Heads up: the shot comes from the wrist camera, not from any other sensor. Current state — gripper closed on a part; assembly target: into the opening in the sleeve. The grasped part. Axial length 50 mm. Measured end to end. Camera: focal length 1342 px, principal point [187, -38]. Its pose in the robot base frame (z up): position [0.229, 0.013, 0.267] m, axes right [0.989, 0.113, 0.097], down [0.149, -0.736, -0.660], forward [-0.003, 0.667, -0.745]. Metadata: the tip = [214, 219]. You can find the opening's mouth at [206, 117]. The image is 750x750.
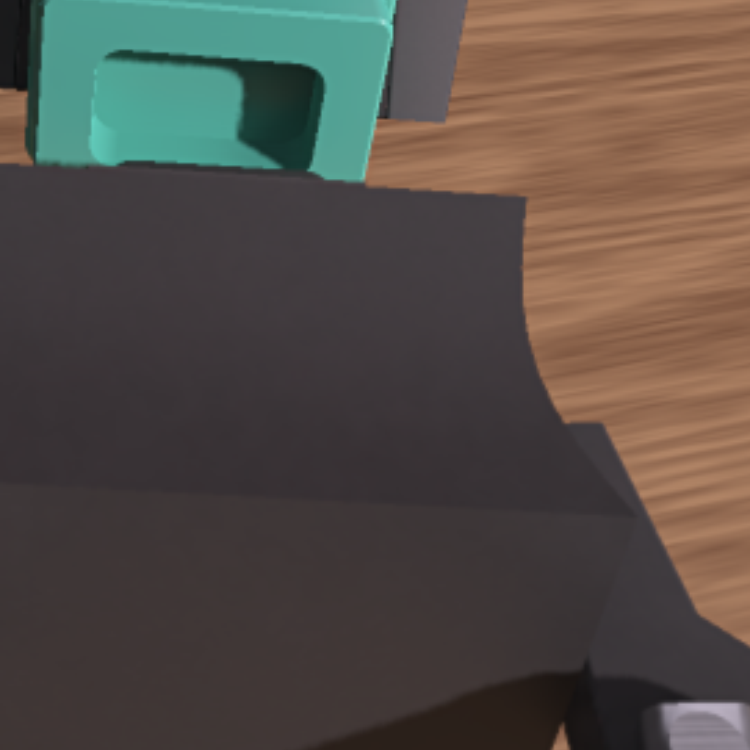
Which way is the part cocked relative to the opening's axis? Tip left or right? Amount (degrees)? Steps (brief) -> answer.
Tip at [214, 219]
30 mm back along its center line: [222, 469]
If it were straight, that would be at [222, 469]
The difference has a component of 0.0 px left
At about 12.66 px/mm, that's 0.0 / 12.66 = 0.0 mm
Its tail end leans asin(0.0 / 30) = 0° that way
Answer: 0°
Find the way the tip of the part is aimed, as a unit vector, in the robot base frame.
[-0.08, 0.94, -0.32]
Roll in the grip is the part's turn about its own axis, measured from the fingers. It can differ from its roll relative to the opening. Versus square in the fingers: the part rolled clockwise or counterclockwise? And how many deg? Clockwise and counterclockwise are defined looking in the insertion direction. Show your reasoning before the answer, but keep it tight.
Across its tip, its midline runs from [105, 213] to [322, 226]
Square in the fingers, that would run from [105, 222] to [323, 216]
So it's rolled about 7° clockwise
Answer: clockwise, 7°
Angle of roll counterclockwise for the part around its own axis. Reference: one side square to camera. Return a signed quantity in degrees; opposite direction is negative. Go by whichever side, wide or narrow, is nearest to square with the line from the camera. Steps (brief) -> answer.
Across its tip, its midline runs from [105, 213] to [322, 226]
Square to the camera, that would run from [105, 222] to [323, 216]
So it's rolled about 7° clockwise
Answer: -7
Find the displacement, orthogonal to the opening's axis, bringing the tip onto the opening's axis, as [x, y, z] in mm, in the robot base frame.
[-1.3, 1.5, 4.7]
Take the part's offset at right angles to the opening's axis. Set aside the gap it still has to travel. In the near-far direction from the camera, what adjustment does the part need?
Move it nearer the camera.
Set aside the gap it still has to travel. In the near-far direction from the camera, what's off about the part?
It's too far from the camera.
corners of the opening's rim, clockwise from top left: [97, 47], [329, 65], [308, 183], [88, 166]
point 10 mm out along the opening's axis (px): [207, 178]
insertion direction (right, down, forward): [0.00, -0.49, 0.87]
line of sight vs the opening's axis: 36°
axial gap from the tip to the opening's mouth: 10.0 mm
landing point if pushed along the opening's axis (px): [212, 156]
